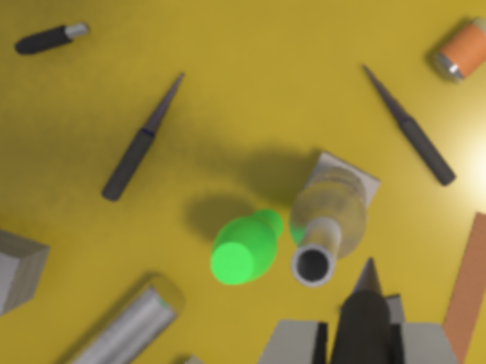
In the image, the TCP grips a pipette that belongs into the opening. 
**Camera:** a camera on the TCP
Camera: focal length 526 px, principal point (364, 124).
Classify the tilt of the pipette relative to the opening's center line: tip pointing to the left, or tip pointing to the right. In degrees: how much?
2° right
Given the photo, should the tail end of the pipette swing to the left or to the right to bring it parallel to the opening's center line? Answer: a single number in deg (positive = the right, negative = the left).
2
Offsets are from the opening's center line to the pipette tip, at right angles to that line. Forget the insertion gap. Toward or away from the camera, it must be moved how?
Away from the camera
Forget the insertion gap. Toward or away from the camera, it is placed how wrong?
Too much toward the camera
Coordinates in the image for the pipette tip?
(370, 260)
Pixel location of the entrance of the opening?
(312, 265)
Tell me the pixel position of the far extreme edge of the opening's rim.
(310, 282)
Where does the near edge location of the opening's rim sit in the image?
(315, 249)
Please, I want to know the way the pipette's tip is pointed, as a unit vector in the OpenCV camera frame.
[0.04, -0.02, 1.00]
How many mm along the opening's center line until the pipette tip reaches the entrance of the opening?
7.9 mm
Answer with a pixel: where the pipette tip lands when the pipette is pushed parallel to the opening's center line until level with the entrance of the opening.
(370, 253)
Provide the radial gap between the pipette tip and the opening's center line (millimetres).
19.8
